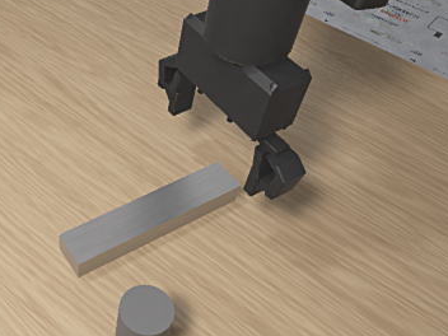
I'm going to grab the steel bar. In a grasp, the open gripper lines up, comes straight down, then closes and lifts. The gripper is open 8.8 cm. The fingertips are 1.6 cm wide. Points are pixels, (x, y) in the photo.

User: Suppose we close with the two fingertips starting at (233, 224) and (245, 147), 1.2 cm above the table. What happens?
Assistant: It slips out as the fingers close.
